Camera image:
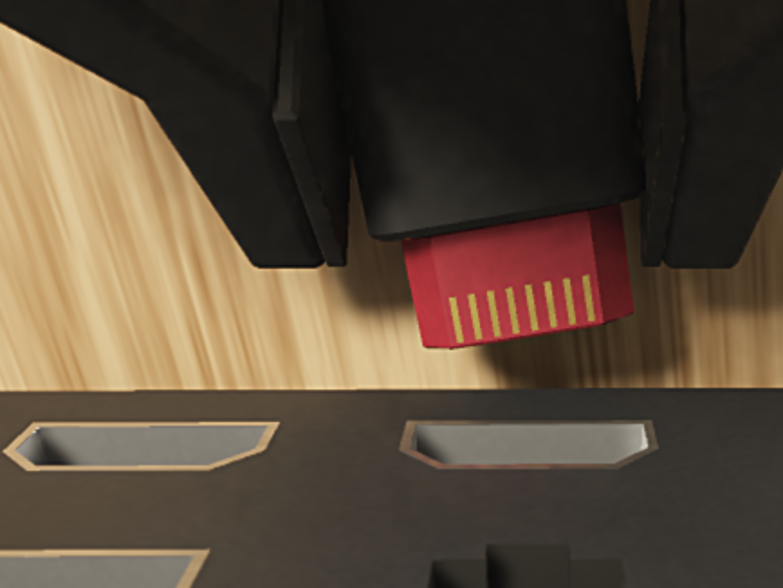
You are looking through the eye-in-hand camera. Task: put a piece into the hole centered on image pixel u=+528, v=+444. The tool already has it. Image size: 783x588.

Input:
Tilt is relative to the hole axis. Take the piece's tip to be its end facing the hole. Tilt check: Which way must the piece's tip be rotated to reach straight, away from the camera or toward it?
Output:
The tip must be rotated 7.6° away from the camera.

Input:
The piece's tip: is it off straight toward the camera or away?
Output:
Toward, by 7.6°.

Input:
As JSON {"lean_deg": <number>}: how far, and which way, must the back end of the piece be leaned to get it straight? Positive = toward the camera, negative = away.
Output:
{"lean_deg": 7.6}

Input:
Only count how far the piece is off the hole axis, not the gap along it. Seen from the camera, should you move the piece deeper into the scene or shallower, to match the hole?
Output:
Shallower

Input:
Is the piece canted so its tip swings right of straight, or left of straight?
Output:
Right

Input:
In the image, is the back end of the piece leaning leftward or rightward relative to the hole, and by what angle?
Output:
Leftward, 8.9°
